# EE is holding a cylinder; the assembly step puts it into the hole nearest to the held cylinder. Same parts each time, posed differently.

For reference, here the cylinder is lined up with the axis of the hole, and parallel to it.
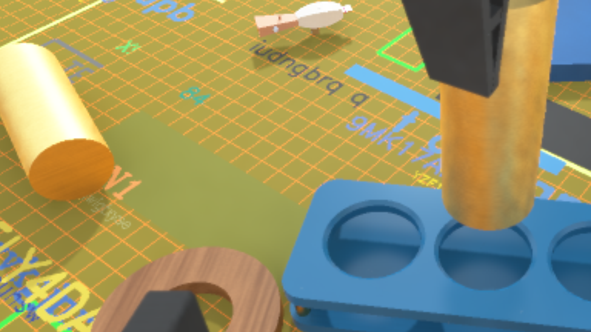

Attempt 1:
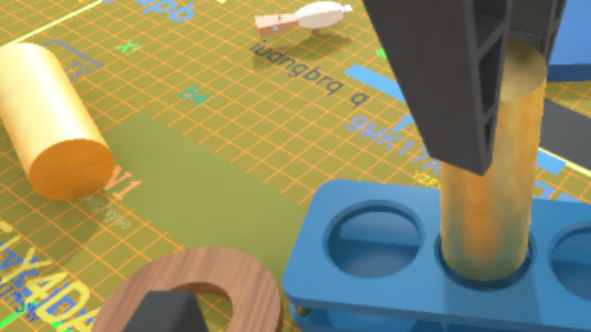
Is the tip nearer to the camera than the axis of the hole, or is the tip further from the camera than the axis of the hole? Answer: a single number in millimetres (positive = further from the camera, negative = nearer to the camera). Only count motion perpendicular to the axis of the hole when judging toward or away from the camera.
+1.1

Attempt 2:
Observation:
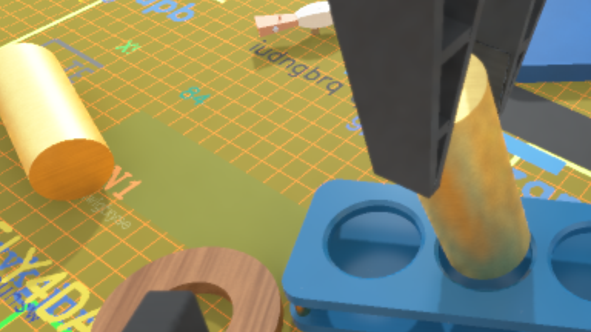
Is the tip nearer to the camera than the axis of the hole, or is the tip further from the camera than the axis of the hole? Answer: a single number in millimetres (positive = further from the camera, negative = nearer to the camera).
+0.4

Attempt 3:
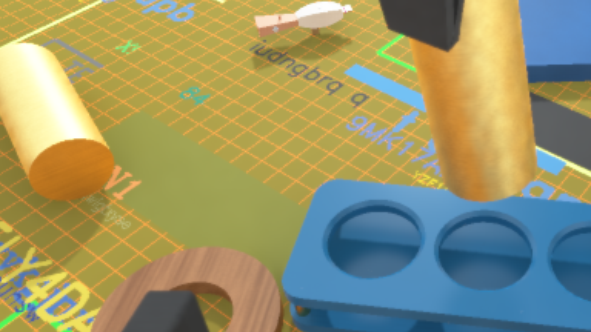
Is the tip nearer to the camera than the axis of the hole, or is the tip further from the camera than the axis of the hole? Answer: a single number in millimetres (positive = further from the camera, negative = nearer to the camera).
+0.1
